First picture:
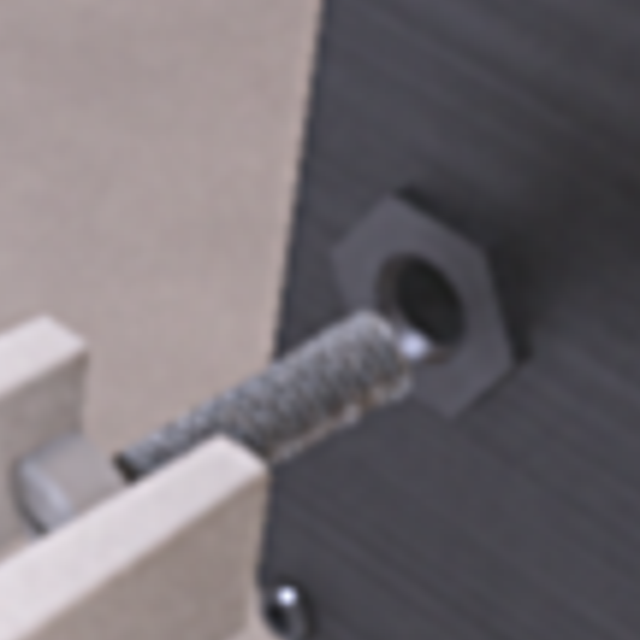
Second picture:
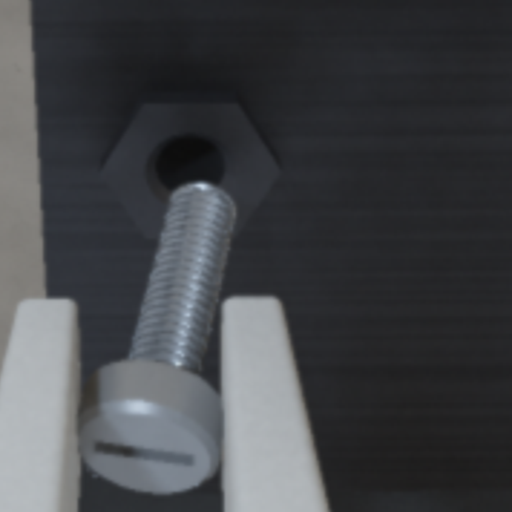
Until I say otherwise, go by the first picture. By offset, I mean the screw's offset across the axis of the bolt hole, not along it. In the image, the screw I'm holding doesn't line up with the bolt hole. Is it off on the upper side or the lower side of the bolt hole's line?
lower
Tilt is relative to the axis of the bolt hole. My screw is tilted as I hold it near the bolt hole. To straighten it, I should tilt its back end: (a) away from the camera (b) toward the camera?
b
